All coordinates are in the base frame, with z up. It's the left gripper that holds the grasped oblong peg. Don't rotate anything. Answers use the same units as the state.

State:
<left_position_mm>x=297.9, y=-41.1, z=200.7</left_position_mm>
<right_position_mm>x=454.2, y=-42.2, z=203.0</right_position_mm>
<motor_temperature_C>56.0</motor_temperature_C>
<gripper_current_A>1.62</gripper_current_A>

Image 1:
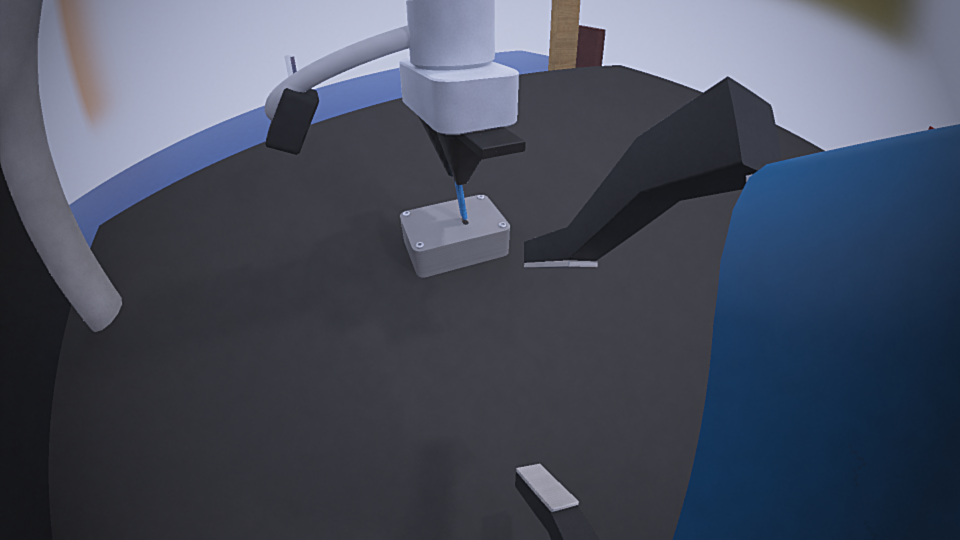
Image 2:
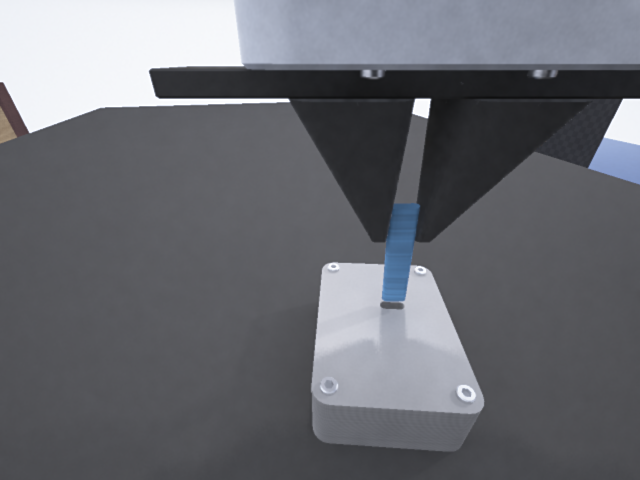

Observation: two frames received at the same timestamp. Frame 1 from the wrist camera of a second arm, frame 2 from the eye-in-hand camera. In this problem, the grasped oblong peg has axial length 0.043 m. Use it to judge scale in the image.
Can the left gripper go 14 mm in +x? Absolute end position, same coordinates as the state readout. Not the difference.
x=311.9, y=-41.1, z=200.7

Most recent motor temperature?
56.0 C
